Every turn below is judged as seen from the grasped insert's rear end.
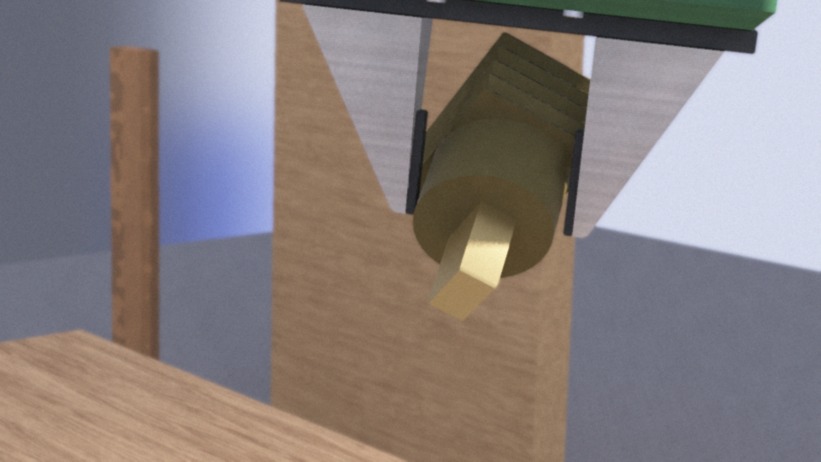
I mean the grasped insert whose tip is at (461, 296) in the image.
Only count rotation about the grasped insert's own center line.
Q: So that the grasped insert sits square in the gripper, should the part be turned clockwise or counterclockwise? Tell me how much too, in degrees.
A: clockwise, 28°
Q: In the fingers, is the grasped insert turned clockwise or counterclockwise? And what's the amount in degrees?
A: counterclockwise, 28°
